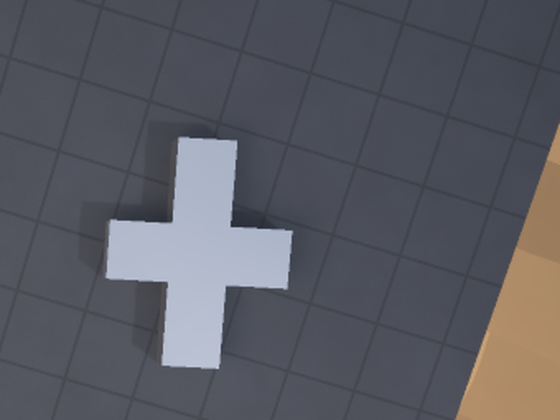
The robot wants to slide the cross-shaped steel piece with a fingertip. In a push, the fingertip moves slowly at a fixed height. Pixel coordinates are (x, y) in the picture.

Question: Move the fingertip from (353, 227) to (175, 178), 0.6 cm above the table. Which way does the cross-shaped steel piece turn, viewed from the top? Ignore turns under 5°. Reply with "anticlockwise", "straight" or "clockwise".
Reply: anticlockwise
